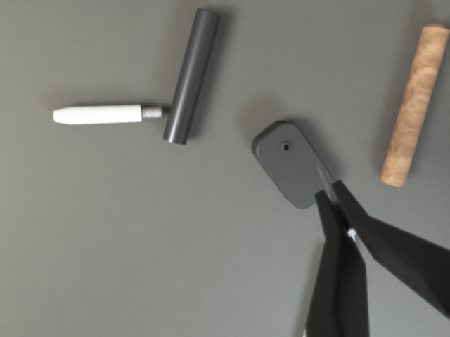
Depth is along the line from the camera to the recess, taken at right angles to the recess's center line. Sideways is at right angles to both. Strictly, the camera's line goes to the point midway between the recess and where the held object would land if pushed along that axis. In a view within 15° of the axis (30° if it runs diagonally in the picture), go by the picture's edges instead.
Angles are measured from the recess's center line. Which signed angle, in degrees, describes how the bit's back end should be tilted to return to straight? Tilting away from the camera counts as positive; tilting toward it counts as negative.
+6°
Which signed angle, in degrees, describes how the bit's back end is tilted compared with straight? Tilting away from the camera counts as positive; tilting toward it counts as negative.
-6°
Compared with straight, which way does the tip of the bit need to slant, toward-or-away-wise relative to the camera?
Toward the camera
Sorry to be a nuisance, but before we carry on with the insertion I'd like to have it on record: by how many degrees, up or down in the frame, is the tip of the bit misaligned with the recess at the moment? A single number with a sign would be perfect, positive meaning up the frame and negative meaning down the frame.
+13°
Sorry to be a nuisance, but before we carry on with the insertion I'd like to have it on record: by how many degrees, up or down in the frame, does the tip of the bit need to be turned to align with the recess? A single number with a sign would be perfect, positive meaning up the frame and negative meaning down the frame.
-13°
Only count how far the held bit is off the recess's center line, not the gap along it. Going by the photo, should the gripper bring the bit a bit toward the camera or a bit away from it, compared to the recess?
A bit toward the camera, 3.6 mm.
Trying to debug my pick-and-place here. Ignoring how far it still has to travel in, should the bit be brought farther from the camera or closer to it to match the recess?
Closer
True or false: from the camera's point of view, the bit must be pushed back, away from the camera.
False
